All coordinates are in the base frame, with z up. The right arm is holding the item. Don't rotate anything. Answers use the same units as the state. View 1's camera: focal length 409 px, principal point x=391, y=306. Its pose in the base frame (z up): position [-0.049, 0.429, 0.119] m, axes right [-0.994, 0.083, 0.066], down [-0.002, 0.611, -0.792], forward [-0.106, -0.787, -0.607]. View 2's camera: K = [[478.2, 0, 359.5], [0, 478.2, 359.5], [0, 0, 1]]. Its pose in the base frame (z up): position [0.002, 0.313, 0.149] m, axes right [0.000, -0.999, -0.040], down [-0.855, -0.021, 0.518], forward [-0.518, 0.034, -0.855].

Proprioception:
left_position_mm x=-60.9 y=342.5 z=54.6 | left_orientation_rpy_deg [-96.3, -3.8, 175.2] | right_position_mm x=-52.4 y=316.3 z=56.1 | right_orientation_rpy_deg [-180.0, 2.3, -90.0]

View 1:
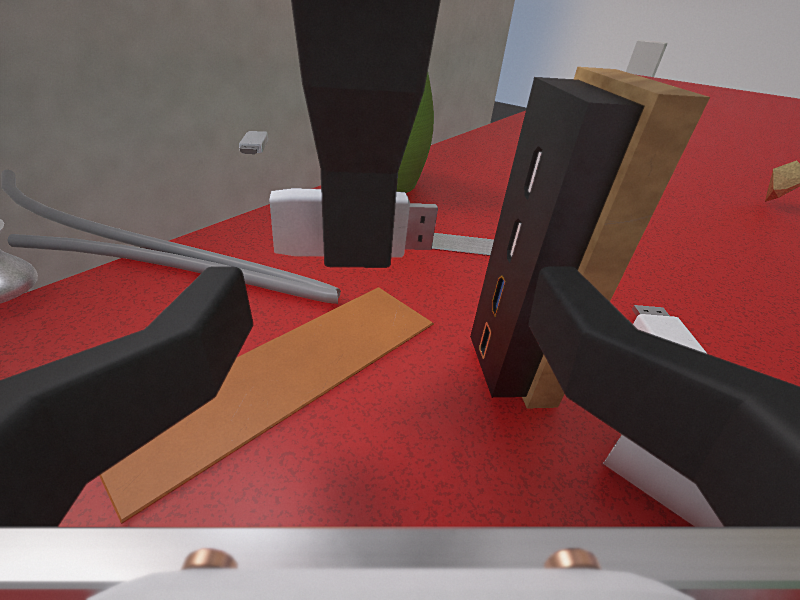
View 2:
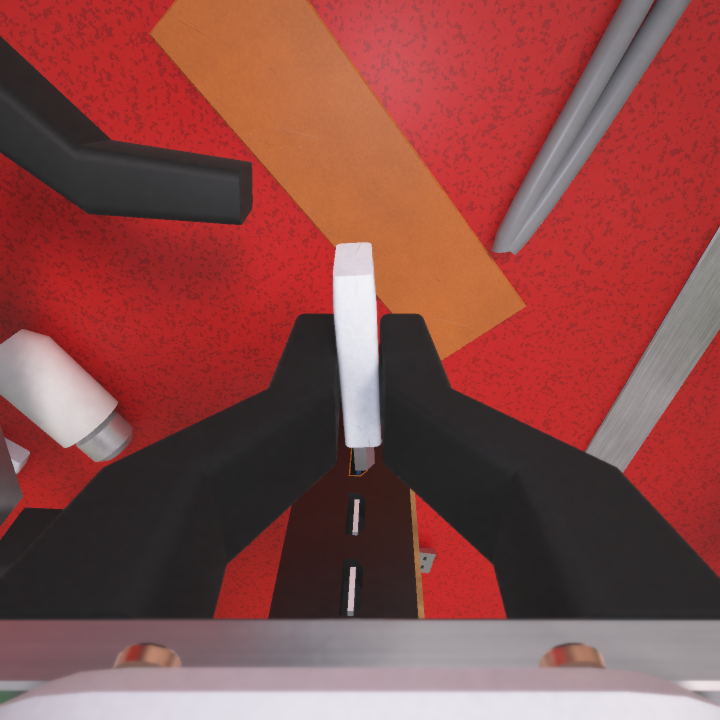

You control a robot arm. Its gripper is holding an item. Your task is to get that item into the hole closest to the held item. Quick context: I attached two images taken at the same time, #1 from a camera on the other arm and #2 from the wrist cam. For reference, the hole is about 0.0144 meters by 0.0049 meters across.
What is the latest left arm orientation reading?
[-96.3, -3.8, 175.2]

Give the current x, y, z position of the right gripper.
x=-52.4 y=316.3 z=56.1
